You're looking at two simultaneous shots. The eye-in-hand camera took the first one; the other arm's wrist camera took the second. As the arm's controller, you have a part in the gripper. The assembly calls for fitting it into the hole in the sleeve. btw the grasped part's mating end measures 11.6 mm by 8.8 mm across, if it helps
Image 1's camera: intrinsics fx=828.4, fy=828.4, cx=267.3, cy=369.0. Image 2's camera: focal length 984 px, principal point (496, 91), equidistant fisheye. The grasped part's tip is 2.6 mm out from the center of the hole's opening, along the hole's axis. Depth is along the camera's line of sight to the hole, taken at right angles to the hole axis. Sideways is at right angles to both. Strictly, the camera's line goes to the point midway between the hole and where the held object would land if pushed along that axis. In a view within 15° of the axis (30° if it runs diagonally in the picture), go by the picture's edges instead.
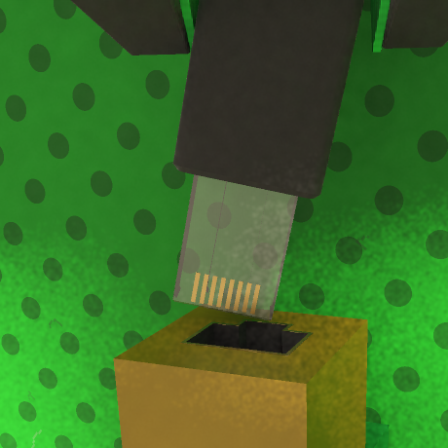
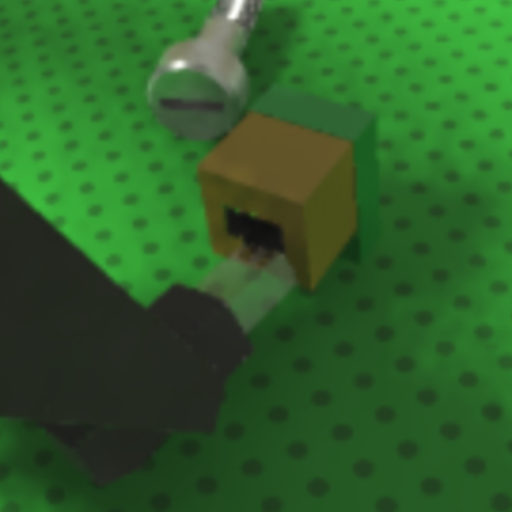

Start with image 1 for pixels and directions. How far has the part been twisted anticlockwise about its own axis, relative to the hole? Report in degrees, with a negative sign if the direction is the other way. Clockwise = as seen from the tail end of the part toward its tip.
21
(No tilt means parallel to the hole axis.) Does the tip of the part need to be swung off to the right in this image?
Yes.
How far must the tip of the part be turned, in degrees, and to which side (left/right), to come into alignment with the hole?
13 degrees, right
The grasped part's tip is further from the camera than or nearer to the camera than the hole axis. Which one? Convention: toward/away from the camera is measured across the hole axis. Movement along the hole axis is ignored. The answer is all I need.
Further
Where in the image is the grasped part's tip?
(223, 304)
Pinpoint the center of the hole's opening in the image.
(247, 338)
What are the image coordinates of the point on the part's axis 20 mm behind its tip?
(256, 133)
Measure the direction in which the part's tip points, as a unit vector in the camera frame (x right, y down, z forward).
[-0.20, 0.92, 0.34]
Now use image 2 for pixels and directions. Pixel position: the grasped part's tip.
(270, 260)
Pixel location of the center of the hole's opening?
(254, 230)
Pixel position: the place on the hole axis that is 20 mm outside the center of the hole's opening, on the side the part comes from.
(194, 303)
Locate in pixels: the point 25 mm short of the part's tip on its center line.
(175, 352)
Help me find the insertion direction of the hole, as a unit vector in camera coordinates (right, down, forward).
[0.36, -0.53, 0.77]
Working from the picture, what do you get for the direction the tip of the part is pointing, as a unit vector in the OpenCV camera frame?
[0.54, -0.55, 0.64]
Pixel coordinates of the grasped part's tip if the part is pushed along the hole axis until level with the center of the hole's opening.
(277, 251)
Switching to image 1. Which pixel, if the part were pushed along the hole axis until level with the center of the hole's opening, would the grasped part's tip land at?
(224, 324)
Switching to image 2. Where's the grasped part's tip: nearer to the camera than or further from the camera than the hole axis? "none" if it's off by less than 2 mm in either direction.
none
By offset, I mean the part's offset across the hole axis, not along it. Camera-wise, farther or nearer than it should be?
Farther
